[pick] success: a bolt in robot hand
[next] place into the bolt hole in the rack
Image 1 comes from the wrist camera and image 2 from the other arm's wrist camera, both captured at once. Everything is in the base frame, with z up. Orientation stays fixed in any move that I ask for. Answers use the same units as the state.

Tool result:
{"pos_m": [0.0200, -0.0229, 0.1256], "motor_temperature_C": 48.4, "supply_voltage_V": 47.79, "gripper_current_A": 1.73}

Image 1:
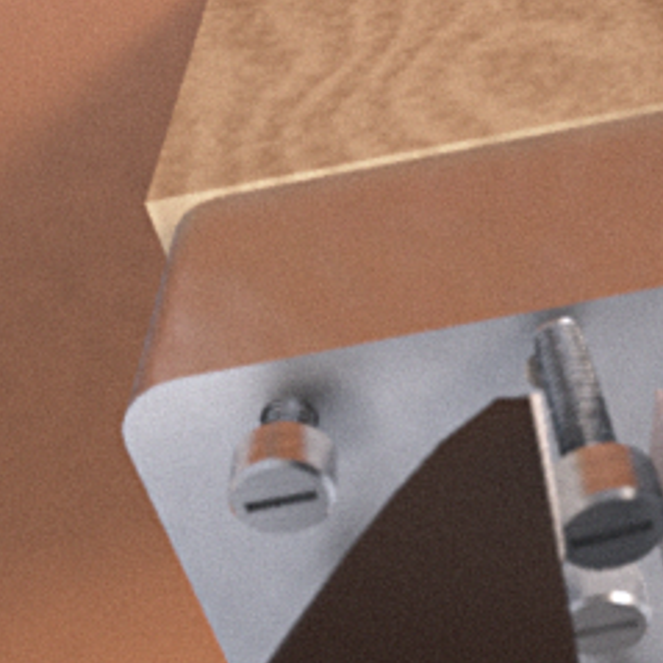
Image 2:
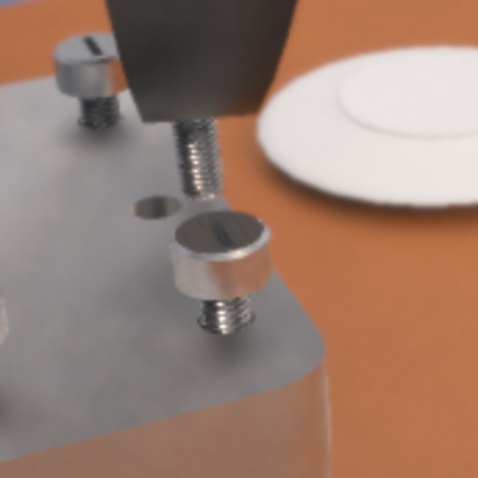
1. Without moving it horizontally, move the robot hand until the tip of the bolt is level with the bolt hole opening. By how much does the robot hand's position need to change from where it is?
[0.0000, 0.0000, -0.0018]
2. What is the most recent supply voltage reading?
47.79 V
